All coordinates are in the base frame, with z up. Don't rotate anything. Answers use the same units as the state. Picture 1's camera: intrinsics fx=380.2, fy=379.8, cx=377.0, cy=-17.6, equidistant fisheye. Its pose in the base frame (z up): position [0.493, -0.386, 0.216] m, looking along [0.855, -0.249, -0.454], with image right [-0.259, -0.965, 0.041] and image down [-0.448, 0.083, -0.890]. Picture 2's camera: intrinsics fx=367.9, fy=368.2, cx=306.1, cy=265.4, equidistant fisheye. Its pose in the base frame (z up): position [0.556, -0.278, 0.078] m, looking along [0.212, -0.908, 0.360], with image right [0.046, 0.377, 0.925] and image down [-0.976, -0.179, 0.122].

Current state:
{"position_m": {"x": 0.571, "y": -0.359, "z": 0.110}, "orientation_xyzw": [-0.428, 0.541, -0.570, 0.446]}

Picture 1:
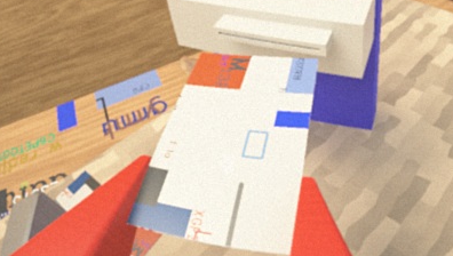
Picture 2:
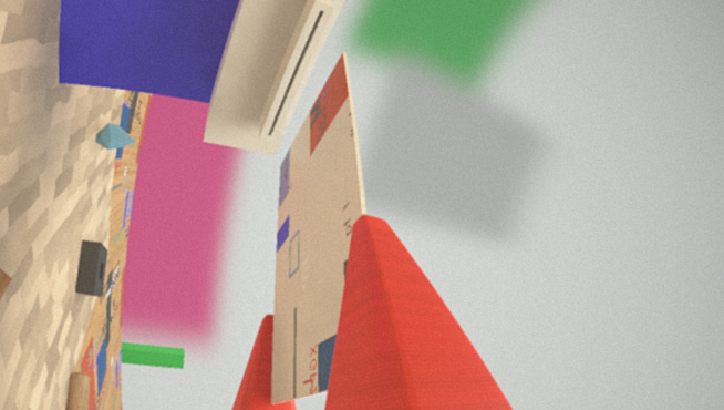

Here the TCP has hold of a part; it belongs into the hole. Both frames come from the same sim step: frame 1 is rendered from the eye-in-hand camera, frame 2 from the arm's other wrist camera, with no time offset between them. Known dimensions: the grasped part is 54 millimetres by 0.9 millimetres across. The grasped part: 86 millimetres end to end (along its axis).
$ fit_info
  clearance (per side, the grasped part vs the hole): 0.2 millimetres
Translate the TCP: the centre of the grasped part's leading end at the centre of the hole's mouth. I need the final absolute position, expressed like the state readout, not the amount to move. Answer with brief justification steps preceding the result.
Now at {"x": 0.571, "y": -0.359, "z": 0.110}
Move by {"x": 0.018, "y": -0.004, "z": -0.005}
x: 0.571 + 0.018 = 0.589
y: -0.359 - 0.004 = -0.363
z: 0.110 - 0.005 = 0.105
Answer: {"x": 0.589, "y": -0.363, "z": 0.105}
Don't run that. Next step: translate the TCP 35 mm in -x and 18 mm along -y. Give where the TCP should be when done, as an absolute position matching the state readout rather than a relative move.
{"x": 0.536, "y": -0.377, "z": 0.110}
